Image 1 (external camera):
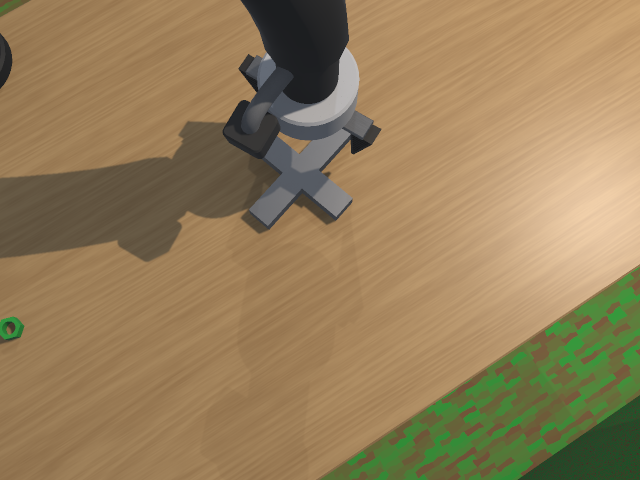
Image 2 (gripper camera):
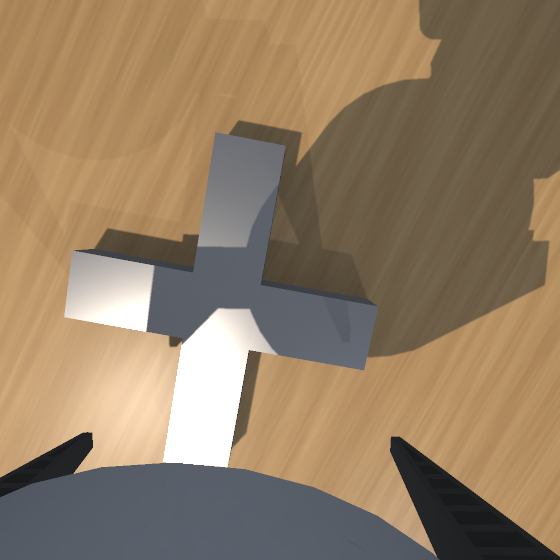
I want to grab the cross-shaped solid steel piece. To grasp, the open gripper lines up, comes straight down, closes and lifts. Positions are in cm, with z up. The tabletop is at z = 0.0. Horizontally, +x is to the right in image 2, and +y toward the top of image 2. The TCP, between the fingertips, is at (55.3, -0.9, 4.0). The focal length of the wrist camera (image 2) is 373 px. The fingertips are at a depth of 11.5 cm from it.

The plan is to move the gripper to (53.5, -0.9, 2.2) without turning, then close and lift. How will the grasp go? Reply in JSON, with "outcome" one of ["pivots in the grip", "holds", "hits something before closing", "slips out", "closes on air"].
{"outcome": "closes on air"}

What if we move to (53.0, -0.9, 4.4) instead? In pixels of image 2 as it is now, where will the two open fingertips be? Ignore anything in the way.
(9, 446) and (317, 450)

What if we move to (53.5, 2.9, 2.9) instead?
(47, 310) and (329, 315)

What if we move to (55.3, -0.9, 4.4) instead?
(87, 445) and (393, 449)

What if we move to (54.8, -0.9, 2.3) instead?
(103, 413) and (363, 417)

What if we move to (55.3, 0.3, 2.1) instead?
(117, 377) and (375, 381)

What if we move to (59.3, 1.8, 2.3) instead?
(228, 339) and (491, 343)
